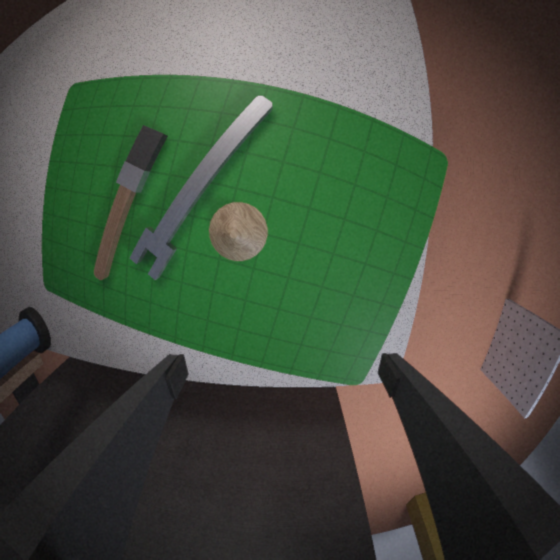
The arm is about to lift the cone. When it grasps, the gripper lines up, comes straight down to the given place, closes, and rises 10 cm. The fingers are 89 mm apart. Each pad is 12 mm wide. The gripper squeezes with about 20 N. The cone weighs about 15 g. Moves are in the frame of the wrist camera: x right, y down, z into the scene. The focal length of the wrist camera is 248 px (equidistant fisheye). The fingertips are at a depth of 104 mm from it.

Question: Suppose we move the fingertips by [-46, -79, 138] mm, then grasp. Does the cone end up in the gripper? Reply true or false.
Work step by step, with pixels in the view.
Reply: Open fingertips: [193, 241] and [279, 239]
Their height above the table: 15 mm
Way in: clear.
The fingers overlap it by 8 mm from their tips.
They meet a corner or a slope.
That's too steep for friction to hold.
Answer: false
